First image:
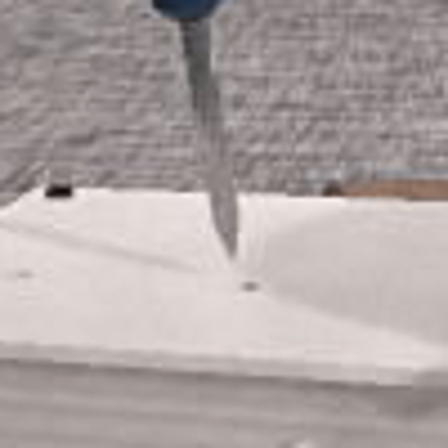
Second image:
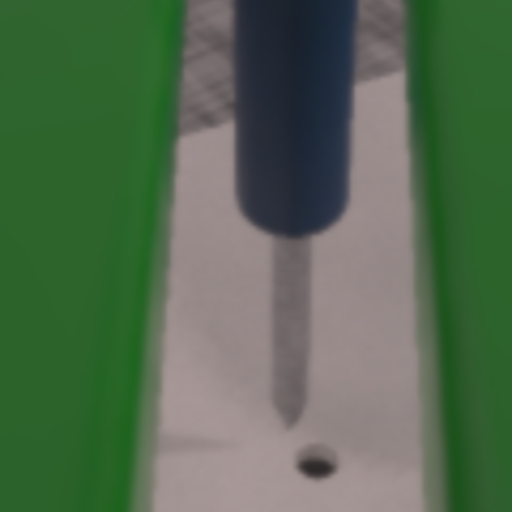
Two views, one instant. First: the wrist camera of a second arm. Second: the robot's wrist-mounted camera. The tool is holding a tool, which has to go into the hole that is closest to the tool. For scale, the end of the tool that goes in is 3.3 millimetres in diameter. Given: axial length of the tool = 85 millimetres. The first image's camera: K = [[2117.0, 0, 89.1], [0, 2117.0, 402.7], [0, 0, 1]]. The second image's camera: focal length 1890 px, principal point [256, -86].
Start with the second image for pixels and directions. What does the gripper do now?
Tilt the tool's top 9° further from the camera, pivoting on its tip. Shift the tool 2.6 mm to the right and 0.9 mm nearer to the camera. Then slide it straight in.
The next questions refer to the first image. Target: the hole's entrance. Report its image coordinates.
[242, 287]
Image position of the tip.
[233, 259]
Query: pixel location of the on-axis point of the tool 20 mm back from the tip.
[206, 100]
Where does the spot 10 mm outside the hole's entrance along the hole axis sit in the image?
[240, 205]
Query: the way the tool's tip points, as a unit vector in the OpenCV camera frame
[0.18, 0.90, 0.39]
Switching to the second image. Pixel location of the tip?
[289, 429]
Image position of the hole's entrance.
[316, 461]
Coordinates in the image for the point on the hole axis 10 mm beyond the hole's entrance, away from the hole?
[322, 381]
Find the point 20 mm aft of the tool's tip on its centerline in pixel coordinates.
[291, 289]
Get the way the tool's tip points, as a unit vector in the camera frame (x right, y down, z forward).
[0.00, 0.75, 0.67]
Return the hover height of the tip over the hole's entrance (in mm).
2.8
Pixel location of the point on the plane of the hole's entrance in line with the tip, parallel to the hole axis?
[288, 450]
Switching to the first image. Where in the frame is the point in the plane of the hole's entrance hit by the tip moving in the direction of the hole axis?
[233, 281]
